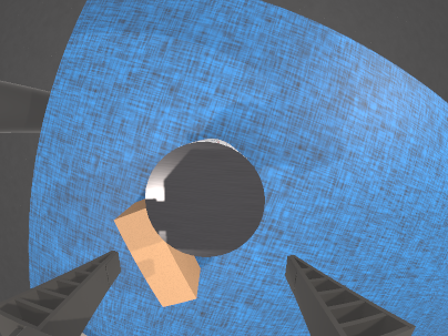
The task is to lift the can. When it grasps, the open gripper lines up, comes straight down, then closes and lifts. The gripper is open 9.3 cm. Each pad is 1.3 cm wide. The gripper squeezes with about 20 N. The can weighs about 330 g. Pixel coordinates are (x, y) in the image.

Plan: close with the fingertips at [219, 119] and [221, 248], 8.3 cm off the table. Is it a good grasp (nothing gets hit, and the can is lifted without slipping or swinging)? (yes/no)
yes
